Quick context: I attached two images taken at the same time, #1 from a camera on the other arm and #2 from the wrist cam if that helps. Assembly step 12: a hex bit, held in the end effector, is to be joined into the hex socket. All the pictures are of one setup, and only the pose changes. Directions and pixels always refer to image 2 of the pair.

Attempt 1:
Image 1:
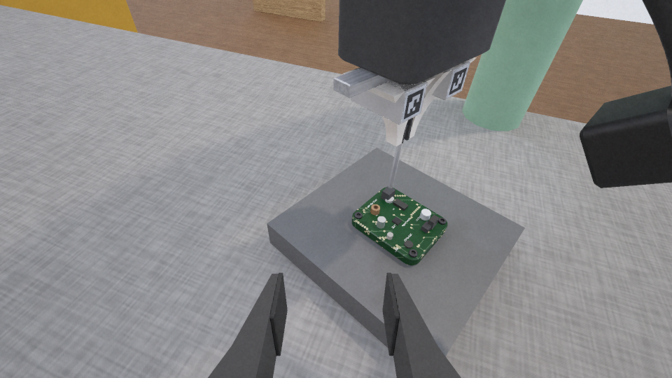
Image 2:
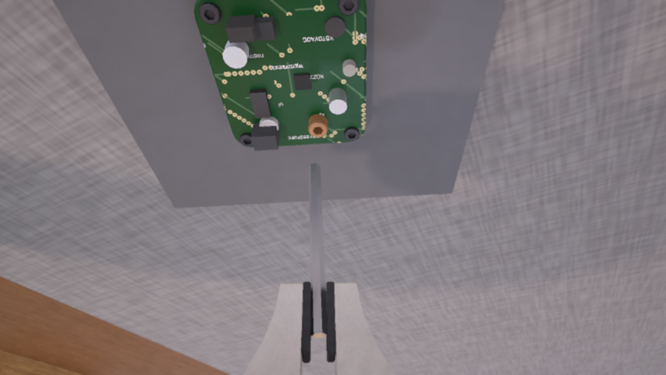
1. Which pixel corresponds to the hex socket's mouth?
(317, 130)
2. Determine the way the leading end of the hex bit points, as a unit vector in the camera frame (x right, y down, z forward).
[-0.06, -0.73, 0.68]
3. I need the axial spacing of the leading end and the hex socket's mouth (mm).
27

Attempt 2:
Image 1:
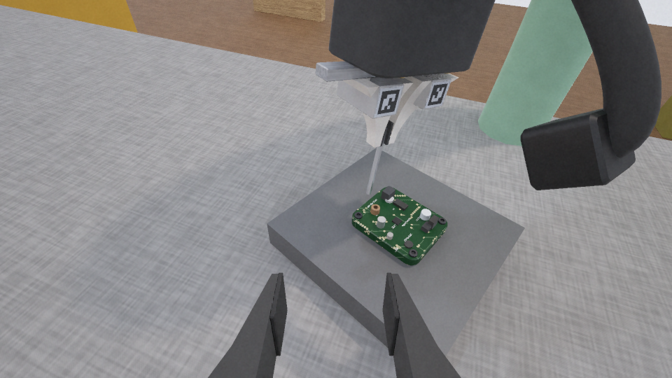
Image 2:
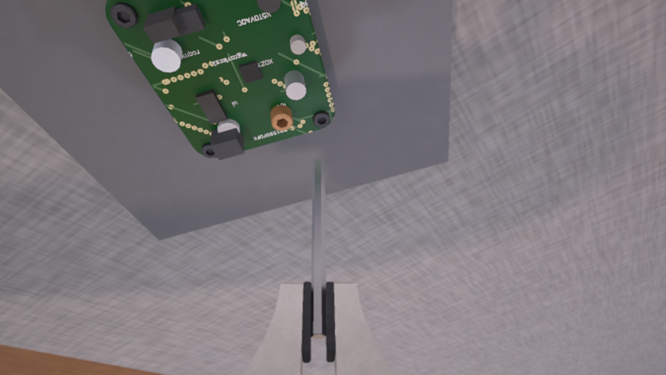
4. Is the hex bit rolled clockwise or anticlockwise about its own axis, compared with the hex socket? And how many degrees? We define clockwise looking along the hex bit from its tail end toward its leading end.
4.7° clockwise
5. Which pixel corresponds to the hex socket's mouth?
(282, 123)
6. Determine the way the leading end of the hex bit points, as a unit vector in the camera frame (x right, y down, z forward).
[-0.03, -0.77, 0.64]
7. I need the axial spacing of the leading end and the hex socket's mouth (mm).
19
